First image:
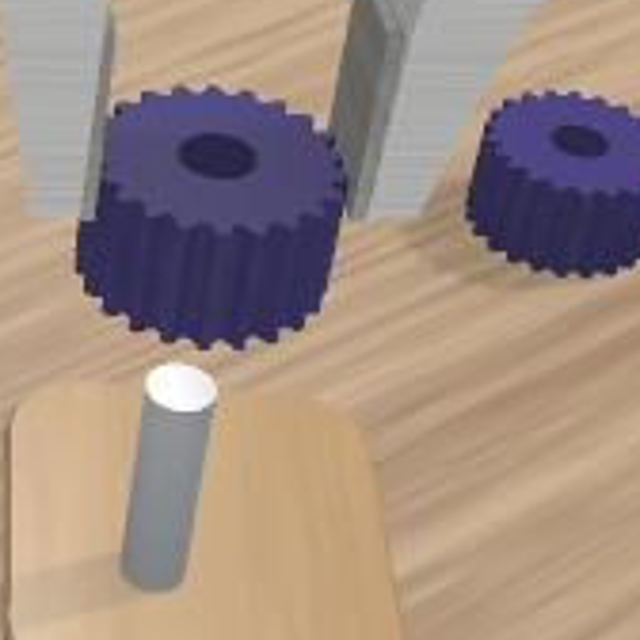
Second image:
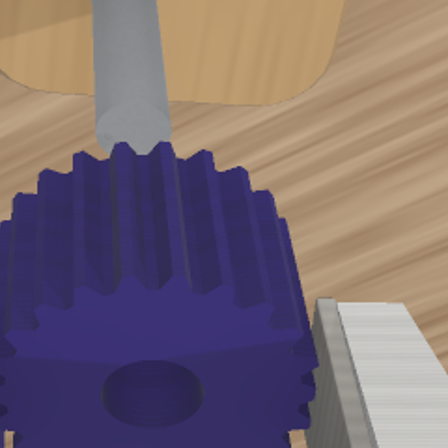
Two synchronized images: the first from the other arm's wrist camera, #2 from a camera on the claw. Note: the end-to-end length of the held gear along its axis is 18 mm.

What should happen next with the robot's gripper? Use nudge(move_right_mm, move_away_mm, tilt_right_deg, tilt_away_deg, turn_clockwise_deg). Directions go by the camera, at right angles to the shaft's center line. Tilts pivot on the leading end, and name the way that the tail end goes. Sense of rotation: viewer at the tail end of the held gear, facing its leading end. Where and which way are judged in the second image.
nudge(0.0, 0.1, 0, 0, 0)
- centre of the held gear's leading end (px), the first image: [199, 269]
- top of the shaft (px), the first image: [181, 387]
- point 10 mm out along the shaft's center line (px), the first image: [190, 329]
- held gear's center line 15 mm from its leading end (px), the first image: [214, 174]
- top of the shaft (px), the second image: [133, 132]
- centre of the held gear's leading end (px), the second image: [142, 253]
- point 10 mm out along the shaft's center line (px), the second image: [137, 189]
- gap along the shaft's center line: 20 mm
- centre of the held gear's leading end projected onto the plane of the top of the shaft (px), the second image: [133, 131]
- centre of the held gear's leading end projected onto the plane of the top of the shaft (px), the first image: [181, 386]
